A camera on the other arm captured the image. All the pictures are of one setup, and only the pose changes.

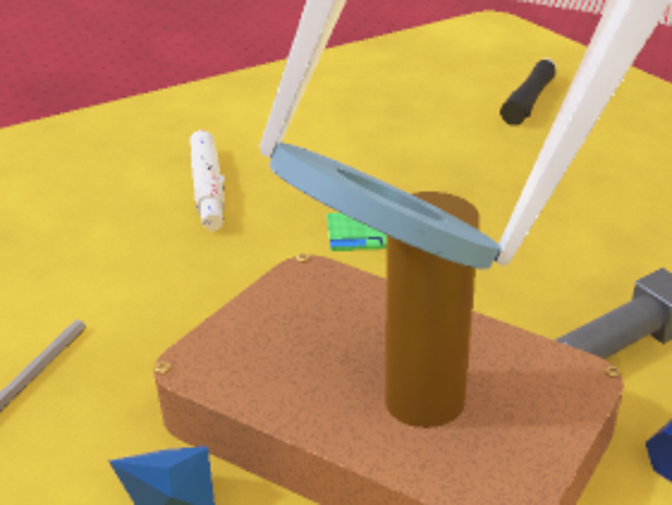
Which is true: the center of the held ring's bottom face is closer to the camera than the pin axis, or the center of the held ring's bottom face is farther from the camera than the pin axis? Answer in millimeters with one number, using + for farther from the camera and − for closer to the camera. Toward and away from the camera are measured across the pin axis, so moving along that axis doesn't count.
-25
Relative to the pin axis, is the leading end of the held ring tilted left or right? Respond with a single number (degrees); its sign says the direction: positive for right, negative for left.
-23
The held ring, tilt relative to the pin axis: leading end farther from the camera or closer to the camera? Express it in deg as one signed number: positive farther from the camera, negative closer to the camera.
-26
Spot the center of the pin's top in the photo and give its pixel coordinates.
[433, 215]
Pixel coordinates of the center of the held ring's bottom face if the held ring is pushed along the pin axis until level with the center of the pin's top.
[382, 274]
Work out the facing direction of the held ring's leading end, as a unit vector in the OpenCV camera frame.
[-0.44, 0.89, 0.13]

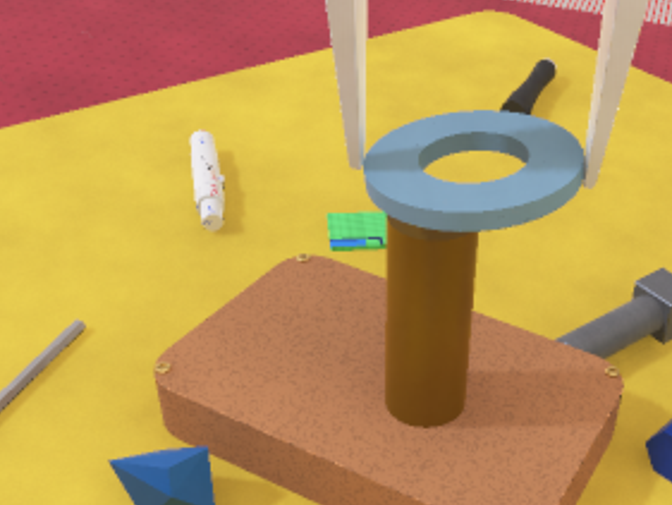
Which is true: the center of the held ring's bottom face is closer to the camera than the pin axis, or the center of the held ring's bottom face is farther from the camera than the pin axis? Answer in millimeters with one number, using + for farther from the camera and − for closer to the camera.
-5
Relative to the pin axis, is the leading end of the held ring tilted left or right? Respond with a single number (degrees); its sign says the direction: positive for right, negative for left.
7
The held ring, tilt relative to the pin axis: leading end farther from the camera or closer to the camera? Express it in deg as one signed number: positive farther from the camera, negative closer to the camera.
-1
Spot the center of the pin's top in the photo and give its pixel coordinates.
[433, 215]
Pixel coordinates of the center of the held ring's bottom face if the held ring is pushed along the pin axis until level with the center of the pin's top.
[471, 229]
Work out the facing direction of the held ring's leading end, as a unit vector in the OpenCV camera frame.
[0.03, 0.81, 0.59]
